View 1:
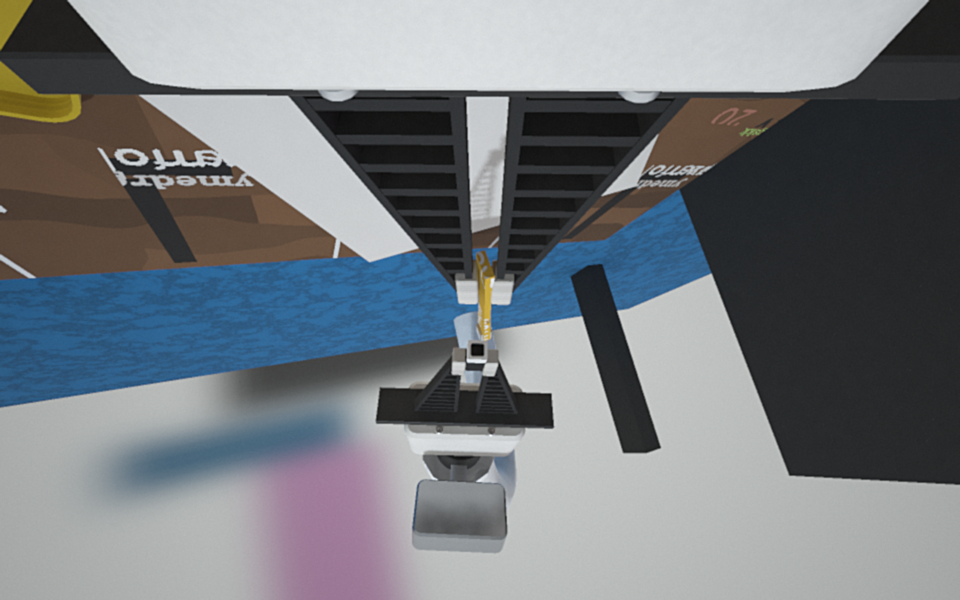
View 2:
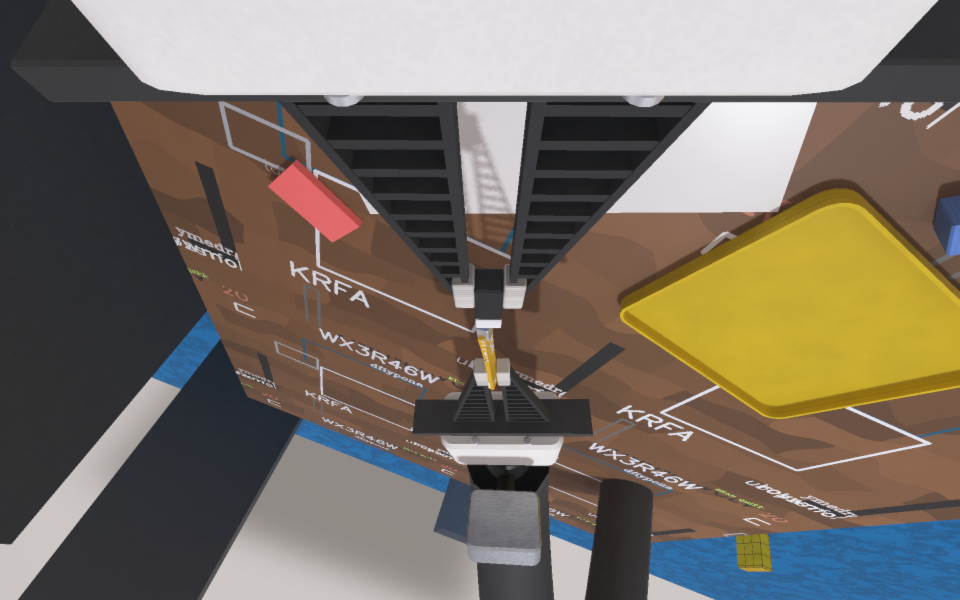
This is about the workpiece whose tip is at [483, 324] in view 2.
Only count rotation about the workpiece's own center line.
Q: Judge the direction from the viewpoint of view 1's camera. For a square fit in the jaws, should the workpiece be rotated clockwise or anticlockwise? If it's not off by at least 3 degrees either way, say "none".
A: Clockwise

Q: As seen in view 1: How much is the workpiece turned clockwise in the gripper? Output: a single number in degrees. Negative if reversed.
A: -19

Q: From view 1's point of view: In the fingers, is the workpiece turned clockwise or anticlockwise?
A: Anticlockwise

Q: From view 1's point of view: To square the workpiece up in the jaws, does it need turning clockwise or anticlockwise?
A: Clockwise
